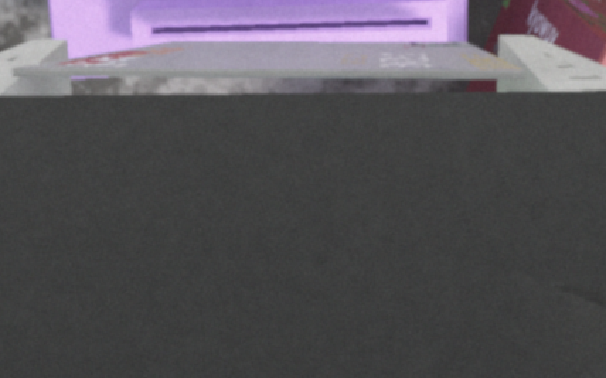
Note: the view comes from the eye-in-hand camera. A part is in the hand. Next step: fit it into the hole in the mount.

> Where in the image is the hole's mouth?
[289, 27]

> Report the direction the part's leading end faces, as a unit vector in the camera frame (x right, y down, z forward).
[0.05, -0.05, 1.00]

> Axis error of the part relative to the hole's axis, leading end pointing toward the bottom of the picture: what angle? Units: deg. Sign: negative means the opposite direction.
11

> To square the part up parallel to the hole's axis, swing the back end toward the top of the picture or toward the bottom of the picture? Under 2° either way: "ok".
Down

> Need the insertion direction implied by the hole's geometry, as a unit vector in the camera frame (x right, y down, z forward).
[0.00, -0.25, 0.97]

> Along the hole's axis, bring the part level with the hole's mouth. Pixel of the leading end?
[319, 30]

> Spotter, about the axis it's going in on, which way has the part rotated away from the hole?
Clockwise

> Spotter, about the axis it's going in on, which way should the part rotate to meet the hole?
Counterclockwise

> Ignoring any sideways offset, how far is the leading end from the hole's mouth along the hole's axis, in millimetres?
Unclear from nearly end-on: roughly 4 to 25 mm. A side view would help.

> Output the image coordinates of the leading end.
[318, 43]

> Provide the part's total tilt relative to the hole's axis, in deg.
12°
